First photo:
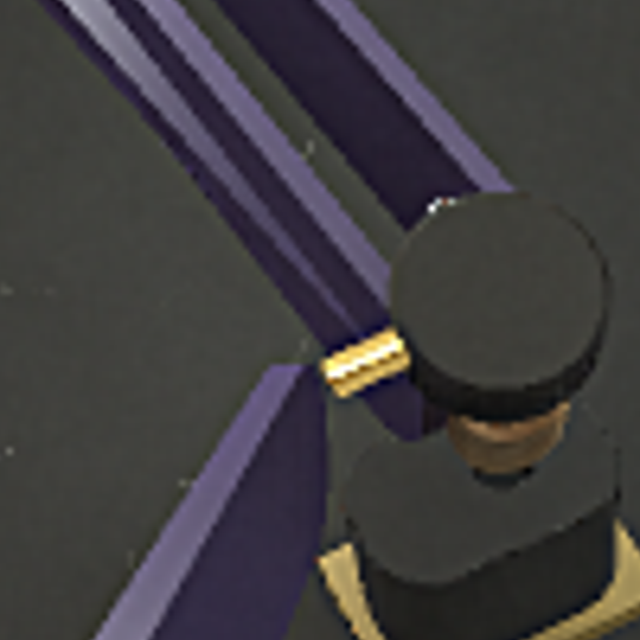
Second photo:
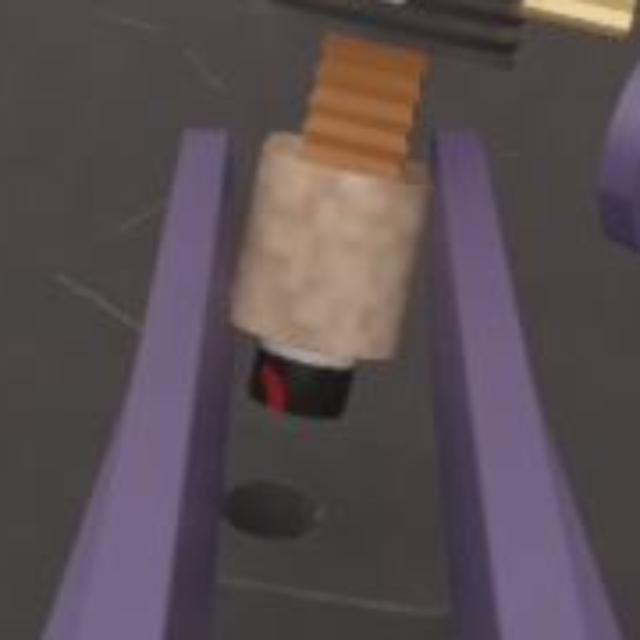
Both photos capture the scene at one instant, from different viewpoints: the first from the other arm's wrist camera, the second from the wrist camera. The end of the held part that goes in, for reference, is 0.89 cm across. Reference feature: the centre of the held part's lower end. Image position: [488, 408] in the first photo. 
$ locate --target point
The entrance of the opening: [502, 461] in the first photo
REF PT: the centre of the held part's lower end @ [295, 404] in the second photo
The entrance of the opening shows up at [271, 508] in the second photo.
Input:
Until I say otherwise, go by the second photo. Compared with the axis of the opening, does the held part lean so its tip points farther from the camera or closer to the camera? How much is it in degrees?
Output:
Closer, 19°

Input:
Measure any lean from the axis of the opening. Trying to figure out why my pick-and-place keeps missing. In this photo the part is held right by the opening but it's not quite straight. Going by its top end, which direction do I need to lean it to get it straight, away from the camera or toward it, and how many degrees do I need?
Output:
Toward the camera, 19°

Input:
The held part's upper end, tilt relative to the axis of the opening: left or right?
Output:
Right

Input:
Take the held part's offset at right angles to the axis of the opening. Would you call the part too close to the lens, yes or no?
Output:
Yes

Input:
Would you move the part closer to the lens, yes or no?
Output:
No
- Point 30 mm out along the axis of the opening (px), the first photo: [493, 328]
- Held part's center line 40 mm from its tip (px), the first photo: [499, 302]
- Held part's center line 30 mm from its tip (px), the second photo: [371, 76]
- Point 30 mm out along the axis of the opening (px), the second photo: [306, 219]
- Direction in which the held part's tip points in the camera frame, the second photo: [-0.22, 0.97, 0.11]
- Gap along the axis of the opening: 12.2 mm
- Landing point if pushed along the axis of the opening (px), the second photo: [280, 517]
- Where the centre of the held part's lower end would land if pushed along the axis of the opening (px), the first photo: [492, 458]
